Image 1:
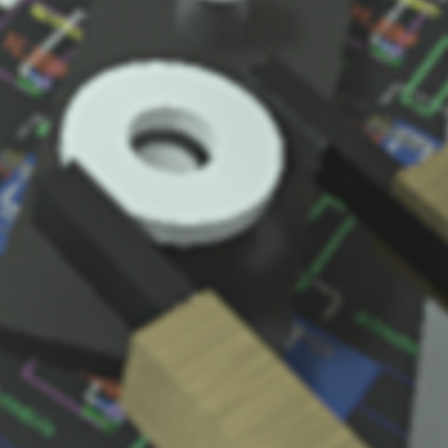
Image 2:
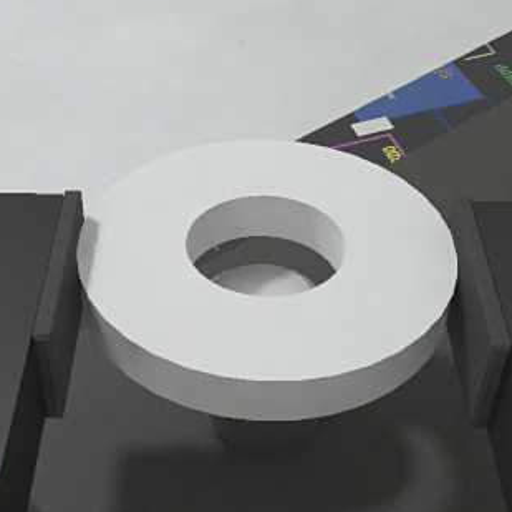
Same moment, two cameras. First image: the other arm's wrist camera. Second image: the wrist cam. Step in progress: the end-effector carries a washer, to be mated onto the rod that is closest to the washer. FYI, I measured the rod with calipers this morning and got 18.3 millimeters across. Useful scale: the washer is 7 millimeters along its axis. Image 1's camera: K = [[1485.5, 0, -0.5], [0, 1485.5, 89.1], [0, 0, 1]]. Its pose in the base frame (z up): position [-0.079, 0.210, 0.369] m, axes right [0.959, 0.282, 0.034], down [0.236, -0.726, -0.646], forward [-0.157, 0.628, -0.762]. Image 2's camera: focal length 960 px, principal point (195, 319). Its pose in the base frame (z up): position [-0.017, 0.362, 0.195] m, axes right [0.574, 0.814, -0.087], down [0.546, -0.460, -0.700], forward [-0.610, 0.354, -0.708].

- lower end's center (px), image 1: (167, 160)
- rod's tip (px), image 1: (163, 171)
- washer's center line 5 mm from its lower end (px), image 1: (171, 145)
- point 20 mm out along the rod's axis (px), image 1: (174, 114)
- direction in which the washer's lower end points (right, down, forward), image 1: [-0.07, 0.70, 0.71]
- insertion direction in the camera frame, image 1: [-0.03, 0.65, 0.76]
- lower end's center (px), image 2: (263, 284)
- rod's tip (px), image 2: (257, 301)
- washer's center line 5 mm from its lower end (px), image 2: (265, 254)
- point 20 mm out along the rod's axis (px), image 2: (250, 182)
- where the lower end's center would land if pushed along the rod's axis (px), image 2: (264, 301)
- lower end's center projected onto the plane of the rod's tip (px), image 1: (166, 169)
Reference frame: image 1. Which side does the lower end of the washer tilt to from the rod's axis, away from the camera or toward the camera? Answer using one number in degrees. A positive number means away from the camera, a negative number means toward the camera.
-5.0
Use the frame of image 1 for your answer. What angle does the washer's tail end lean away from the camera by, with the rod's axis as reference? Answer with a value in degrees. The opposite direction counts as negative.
+5.0
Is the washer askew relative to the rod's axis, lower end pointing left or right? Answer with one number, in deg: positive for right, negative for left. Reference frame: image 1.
-1.3
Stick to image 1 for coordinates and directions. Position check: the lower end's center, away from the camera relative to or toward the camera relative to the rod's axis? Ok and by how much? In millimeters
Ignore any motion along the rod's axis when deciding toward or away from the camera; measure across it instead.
away, 0.7 mm
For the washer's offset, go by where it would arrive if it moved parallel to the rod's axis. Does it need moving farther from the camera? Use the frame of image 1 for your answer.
No.
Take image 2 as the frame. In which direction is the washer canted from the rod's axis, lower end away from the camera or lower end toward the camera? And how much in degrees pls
toward, 2.2°
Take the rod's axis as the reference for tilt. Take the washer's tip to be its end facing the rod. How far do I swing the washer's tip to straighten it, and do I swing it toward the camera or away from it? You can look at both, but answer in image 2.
2.2°, away from the camera
